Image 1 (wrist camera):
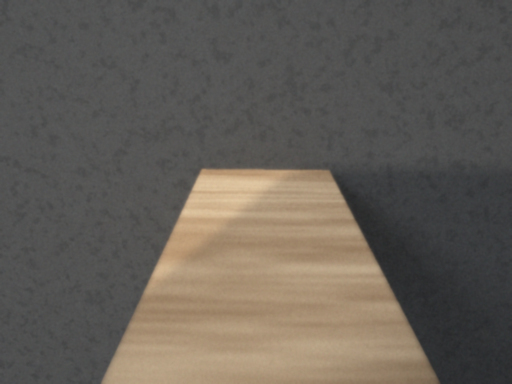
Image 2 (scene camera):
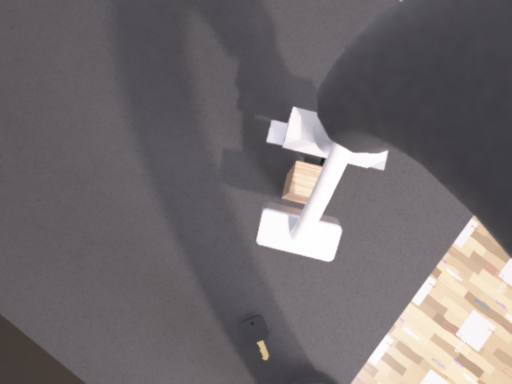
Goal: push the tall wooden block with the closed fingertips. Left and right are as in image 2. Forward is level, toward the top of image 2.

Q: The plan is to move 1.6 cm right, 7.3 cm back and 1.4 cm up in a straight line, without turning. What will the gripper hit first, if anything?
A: The tall wooden block
